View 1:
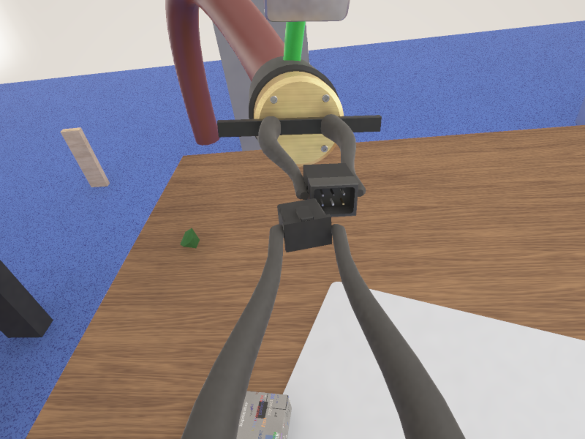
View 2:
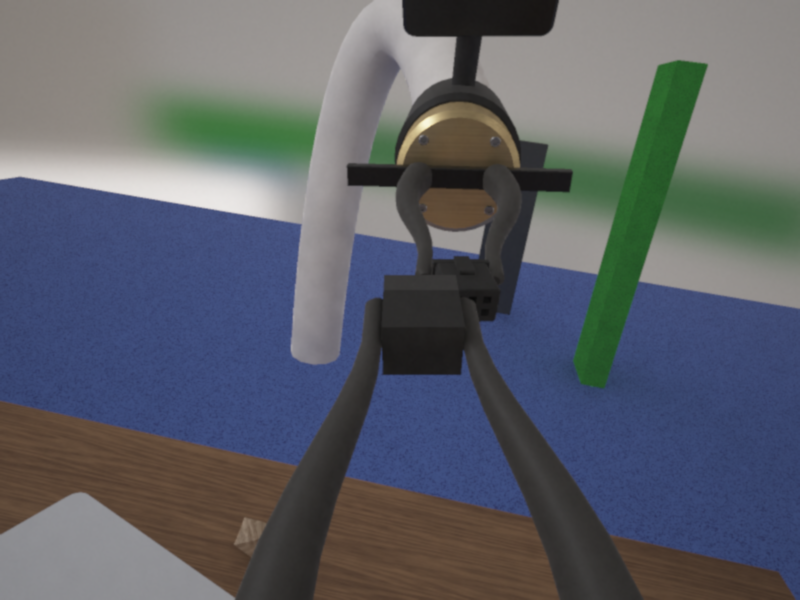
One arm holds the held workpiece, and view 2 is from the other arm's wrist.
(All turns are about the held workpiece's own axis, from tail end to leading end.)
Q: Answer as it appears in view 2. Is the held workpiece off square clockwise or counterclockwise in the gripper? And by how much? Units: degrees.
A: 4.1 degrees clockwise
